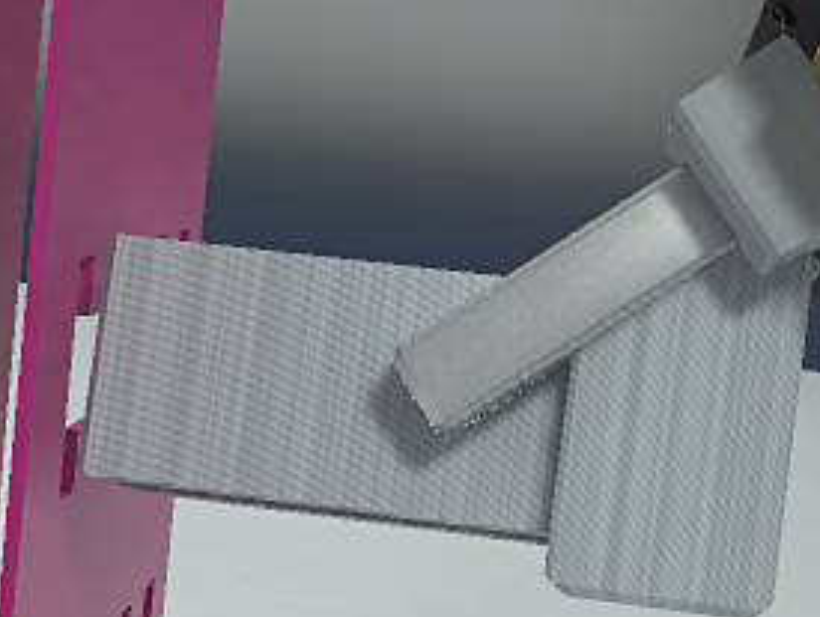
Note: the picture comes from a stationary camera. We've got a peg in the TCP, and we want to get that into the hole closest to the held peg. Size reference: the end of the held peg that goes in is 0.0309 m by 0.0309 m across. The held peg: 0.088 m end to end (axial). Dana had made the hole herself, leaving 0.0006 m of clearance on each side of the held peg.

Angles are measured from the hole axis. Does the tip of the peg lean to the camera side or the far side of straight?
It leans to the far side, by 3.9°.
